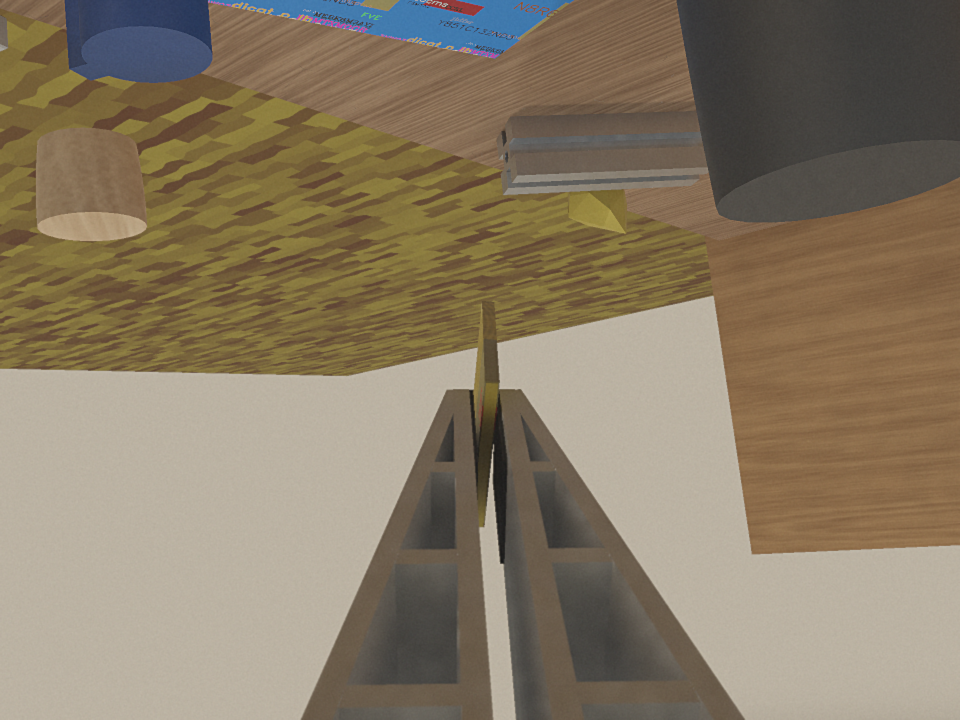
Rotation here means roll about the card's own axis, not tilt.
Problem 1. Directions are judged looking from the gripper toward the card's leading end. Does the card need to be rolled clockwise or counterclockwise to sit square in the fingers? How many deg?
Counterclockwise, 4°
